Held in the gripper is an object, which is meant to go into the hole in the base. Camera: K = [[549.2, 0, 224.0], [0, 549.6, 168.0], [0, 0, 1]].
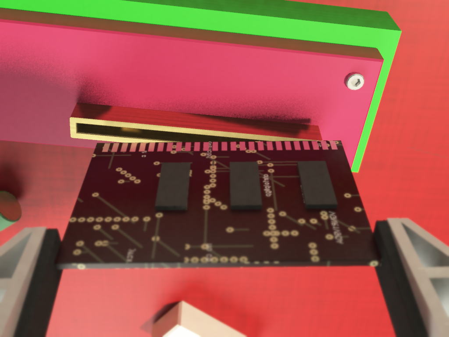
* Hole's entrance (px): (197, 139)
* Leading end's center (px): (219, 144)
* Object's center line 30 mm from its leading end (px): (218, 232)
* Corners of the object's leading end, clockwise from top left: (100, 142), (337, 139), (336, 145), (101, 148)
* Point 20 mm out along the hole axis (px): (194, 191)
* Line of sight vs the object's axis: 31.6°
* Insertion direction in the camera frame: [-0.01, -0.57, 0.82]
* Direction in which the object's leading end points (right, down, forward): [0.00, -0.56, 0.83]

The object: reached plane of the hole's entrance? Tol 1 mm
No
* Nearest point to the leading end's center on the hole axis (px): (197, 149)
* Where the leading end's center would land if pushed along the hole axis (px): (219, 134)
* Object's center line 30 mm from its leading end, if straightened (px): (218, 234)

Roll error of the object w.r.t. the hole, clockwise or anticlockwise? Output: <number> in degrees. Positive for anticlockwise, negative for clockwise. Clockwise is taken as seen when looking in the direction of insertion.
7.1

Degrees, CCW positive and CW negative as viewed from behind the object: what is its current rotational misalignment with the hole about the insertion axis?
7.1°

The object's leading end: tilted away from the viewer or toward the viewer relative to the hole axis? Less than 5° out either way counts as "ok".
ok

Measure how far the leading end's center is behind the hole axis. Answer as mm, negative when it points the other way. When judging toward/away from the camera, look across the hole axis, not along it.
-1

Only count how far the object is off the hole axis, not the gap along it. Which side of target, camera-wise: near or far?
Near.
